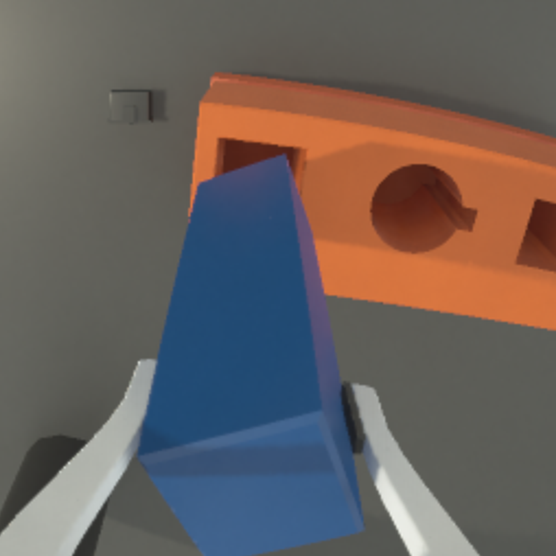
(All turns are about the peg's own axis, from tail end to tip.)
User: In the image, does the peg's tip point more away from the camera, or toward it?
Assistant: away
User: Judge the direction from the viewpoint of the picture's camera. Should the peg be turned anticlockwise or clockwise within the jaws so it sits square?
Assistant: clockwise
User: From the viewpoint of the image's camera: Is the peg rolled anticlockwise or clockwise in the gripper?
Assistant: anticlockwise
